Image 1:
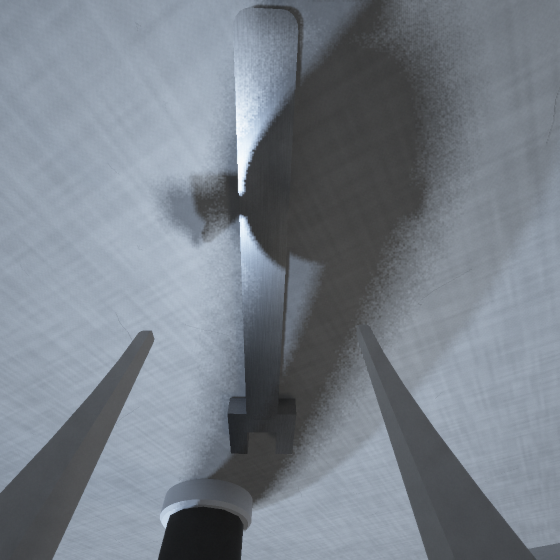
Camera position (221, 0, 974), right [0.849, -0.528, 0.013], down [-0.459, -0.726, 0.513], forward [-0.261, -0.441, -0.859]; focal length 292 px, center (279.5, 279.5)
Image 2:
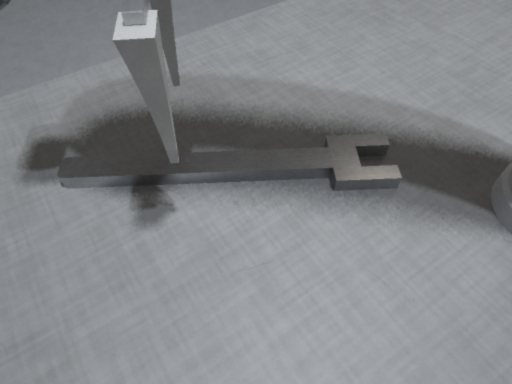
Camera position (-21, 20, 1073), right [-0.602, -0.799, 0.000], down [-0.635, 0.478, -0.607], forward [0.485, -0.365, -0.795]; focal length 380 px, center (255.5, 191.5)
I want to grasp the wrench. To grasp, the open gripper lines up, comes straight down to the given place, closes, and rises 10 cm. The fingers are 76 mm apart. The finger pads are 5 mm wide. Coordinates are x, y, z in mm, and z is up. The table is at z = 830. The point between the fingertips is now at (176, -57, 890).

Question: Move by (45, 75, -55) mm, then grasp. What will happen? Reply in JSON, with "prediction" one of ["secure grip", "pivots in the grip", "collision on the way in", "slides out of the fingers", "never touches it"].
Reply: {"prediction": "pivots in the grip"}

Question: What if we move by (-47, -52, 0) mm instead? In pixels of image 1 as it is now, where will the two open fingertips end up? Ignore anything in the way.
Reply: (158, 440) and (312, 436)

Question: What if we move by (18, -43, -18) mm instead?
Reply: (259, 351) and (419, 346)

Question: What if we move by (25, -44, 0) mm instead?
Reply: (273, 377) and (455, 373)

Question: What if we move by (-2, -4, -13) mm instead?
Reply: (167, 322) and (348, 317)

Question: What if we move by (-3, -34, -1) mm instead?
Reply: (204, 387) and (381, 382)

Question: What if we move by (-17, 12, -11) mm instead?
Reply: (111, 314) and (299, 309)

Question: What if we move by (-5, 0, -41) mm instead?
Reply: (174, 284) and (327, 280)

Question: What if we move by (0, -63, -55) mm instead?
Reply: (256, 339) and (376, 336)
